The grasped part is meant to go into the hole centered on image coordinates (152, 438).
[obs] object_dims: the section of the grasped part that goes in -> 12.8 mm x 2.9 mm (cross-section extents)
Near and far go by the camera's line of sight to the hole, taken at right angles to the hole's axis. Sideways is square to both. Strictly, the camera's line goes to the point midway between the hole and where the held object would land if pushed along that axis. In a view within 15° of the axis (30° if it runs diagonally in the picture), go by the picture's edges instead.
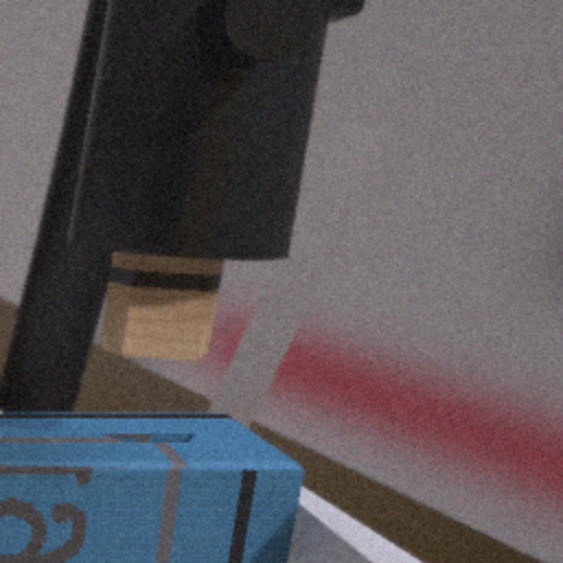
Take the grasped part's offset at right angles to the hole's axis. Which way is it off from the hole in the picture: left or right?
Left
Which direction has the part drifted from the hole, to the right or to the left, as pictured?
It has drifted to the left.
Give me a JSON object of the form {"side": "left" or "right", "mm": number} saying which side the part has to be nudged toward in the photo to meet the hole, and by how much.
{"side": "right", "mm": 0.8}
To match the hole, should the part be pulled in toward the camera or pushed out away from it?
Pushed out
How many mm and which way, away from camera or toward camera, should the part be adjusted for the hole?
14.8 mm away from the camera.
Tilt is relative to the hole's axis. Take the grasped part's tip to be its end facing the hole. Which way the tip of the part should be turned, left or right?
It should be turned to the right.
